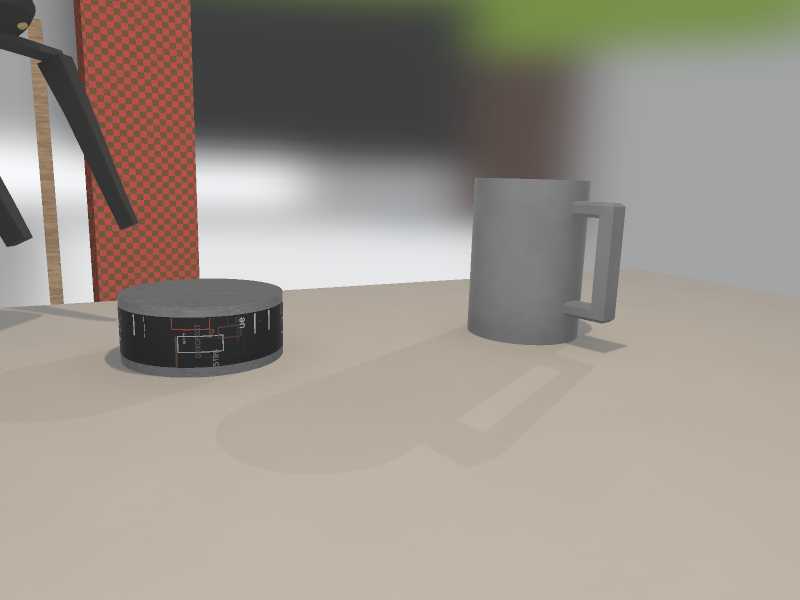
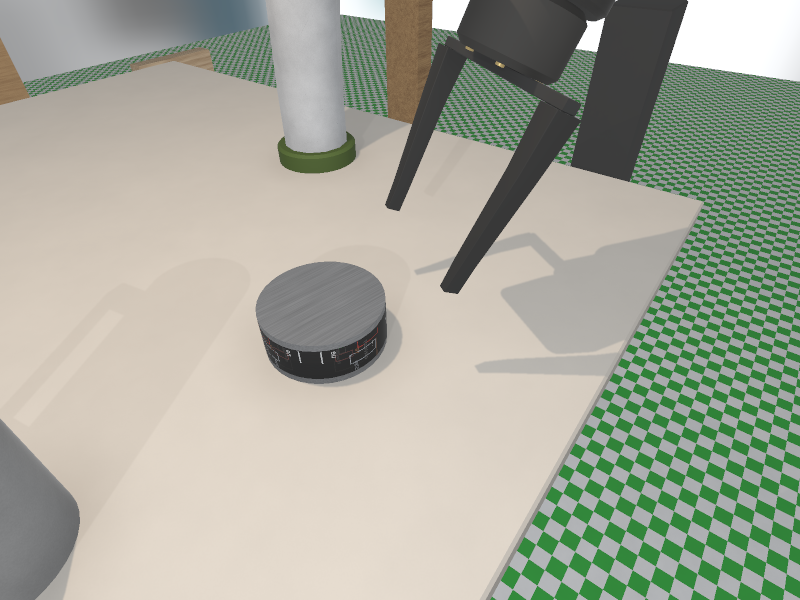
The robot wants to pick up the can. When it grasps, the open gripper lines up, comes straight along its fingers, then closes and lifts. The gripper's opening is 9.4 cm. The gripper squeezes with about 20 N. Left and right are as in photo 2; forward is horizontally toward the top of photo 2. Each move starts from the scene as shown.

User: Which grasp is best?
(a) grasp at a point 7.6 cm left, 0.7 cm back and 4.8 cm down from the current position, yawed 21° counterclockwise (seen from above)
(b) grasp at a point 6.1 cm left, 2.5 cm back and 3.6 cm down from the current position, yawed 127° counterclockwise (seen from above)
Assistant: (b)

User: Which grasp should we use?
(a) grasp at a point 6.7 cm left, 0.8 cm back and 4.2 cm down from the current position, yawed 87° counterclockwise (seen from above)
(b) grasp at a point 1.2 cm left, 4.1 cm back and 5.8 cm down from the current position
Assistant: (a)

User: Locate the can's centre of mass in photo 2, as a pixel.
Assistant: (324, 318)

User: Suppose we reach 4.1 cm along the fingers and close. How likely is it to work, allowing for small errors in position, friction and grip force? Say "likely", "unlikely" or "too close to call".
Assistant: unlikely

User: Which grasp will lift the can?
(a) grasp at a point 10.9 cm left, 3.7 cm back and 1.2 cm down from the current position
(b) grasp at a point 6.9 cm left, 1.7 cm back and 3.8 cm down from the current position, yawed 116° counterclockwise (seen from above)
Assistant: (b)

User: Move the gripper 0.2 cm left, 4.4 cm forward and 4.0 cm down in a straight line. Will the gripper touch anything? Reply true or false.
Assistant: false

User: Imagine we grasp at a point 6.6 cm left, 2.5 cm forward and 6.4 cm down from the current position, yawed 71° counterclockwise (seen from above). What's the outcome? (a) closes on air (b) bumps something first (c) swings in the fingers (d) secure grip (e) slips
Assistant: b

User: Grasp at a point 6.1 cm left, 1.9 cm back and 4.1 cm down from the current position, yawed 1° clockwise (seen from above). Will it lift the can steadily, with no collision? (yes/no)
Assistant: yes

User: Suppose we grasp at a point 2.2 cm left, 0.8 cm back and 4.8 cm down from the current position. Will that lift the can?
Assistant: No.
